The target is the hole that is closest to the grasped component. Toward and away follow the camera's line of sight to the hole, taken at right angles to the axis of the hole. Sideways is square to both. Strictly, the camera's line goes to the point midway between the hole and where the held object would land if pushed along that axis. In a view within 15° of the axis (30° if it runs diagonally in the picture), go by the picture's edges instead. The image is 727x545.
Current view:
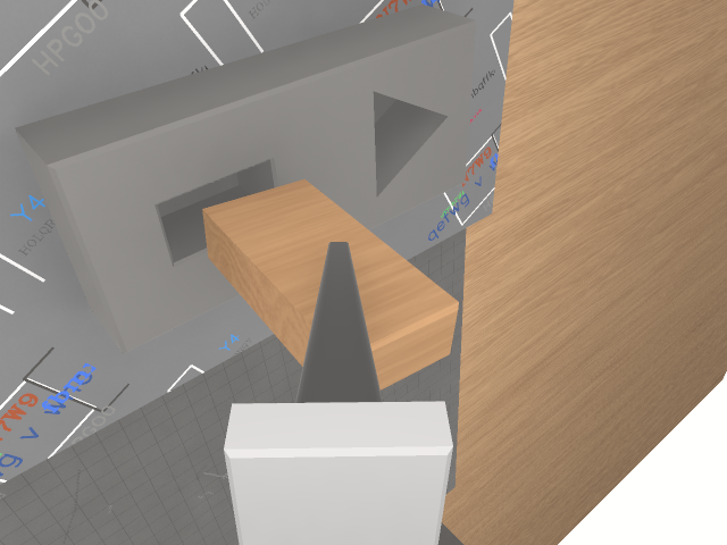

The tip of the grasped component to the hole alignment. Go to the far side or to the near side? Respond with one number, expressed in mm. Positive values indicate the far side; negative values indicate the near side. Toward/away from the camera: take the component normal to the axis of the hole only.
-5.1
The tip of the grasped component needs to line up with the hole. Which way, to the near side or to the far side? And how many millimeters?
5.1 mm to the near side
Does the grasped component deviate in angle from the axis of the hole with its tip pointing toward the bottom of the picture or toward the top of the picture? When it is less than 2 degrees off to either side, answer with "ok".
Up
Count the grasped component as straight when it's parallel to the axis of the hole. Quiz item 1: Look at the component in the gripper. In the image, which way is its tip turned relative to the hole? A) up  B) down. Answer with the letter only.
A
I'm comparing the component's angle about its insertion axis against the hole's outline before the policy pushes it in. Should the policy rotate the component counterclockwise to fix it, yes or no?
Yes.
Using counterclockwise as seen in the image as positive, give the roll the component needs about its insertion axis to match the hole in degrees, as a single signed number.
5
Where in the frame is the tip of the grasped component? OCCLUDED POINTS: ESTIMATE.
x=255, y=216
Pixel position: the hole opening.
x=224, y=211
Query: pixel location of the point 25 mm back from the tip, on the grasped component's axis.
x=297, y=255
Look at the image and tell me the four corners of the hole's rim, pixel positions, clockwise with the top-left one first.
x=158, y=206, x=271, y=160, x=280, y=216, x=175, y=264
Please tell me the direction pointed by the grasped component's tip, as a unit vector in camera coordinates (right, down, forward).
[-0.59, -0.51, 0.63]
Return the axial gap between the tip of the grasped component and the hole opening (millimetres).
6.7
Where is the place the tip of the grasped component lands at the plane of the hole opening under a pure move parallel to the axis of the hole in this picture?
x=244, y=207
